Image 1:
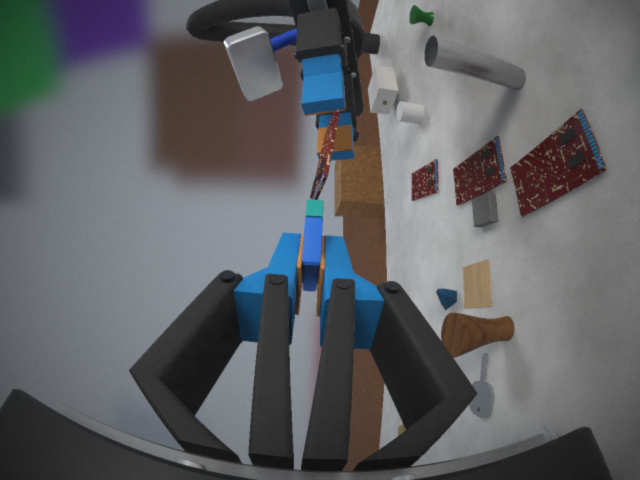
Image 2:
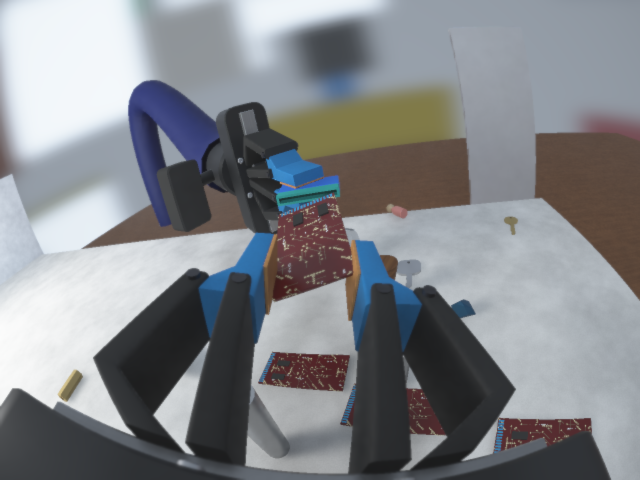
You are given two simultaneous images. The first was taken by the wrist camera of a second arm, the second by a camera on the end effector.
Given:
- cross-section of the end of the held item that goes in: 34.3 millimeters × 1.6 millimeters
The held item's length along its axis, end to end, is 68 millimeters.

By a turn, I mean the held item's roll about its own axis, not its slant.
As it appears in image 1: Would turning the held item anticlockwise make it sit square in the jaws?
yes
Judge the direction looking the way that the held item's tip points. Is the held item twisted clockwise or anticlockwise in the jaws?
anticlockwise
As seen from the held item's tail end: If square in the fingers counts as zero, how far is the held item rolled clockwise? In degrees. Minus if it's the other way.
-26
